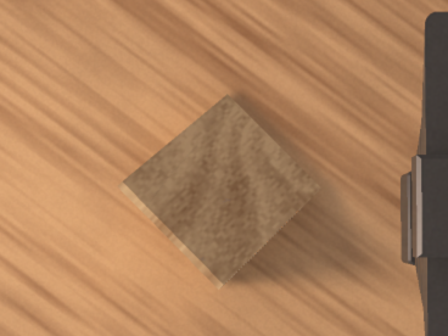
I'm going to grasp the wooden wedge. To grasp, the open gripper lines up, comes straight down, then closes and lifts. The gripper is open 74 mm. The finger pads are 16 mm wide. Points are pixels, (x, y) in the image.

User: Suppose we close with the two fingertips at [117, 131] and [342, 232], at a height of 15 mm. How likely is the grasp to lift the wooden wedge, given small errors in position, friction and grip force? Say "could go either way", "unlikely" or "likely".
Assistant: could go either way
